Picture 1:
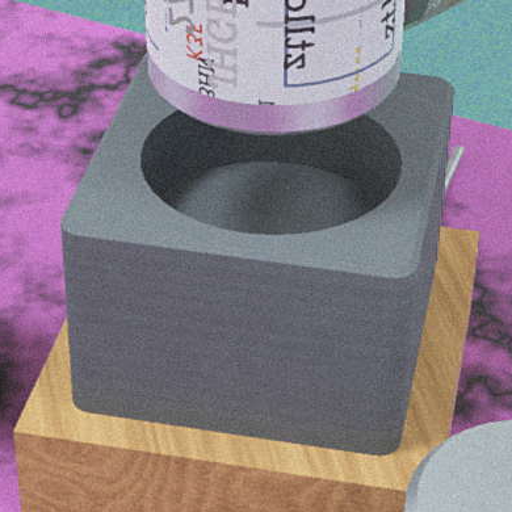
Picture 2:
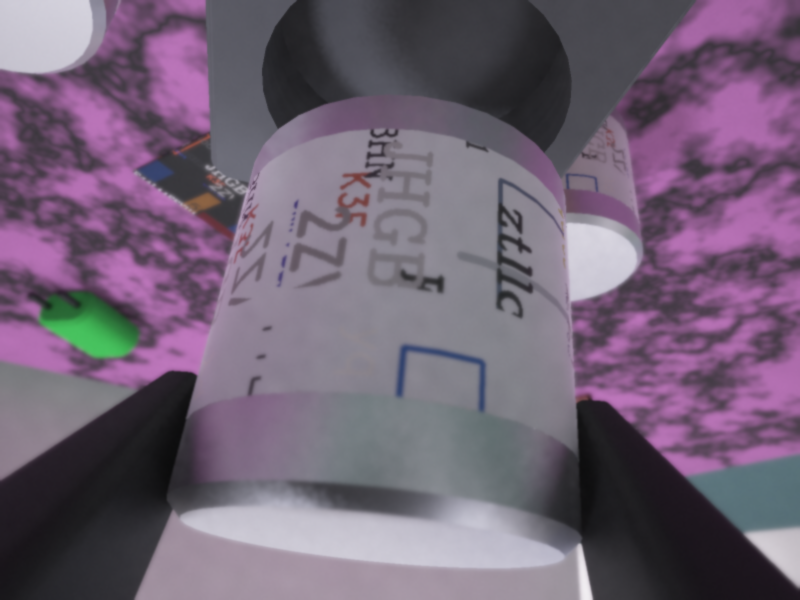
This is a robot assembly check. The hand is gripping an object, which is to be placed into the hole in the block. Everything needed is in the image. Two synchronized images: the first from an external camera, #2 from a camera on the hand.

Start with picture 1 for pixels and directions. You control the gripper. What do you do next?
It's lined up and straight, so slide it straight in.
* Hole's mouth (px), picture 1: (271, 158)
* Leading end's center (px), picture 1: (274, 72)
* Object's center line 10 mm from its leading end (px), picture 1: (274, 28)
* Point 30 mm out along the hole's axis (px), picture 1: (274, 30)
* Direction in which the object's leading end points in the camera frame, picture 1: [-0.01, 0.78, 0.63]
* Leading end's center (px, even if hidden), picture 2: (407, 204)
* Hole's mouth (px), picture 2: (414, 106)
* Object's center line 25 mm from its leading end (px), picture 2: (392, 341)
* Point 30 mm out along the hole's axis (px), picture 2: (403, 244)
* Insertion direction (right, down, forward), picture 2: [0.07, -0.88, 0.48]
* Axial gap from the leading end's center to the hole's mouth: 21 mm
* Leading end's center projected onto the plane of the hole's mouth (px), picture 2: (414, 110)
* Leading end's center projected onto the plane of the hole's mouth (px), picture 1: (271, 160)

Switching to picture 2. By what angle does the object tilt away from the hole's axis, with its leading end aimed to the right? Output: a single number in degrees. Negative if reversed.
+1.1

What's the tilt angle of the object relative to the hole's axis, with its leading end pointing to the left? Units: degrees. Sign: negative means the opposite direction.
-1.1
